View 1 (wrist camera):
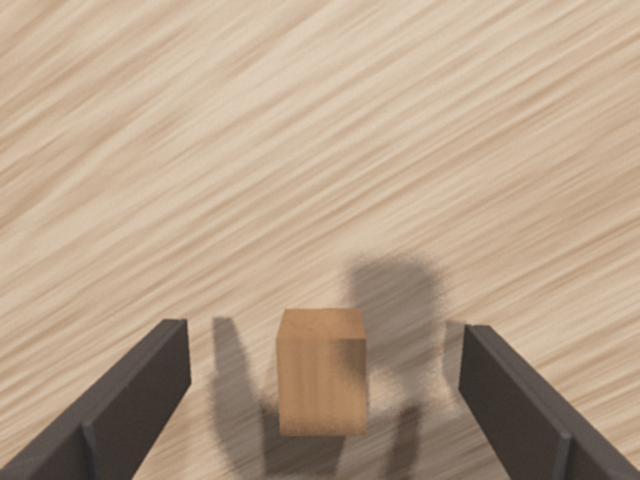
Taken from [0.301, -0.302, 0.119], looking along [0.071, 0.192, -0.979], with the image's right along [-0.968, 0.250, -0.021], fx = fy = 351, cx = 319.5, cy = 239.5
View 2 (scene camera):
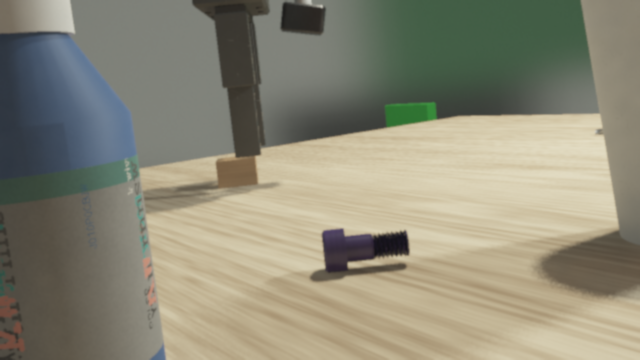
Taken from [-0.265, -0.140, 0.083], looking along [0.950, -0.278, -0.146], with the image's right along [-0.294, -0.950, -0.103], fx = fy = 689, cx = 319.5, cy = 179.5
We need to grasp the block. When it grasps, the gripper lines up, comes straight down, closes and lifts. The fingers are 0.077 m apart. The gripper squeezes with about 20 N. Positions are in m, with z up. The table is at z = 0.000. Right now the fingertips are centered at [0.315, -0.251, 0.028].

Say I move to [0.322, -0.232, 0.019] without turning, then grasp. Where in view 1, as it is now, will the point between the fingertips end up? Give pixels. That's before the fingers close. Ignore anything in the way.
[318, 399]

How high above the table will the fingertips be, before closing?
0.019 m

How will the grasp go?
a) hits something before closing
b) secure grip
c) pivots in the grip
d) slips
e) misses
b

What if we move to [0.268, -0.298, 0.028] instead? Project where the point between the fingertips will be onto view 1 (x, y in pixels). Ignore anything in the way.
[460, 148]

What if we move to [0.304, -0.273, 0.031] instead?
[343, 279]
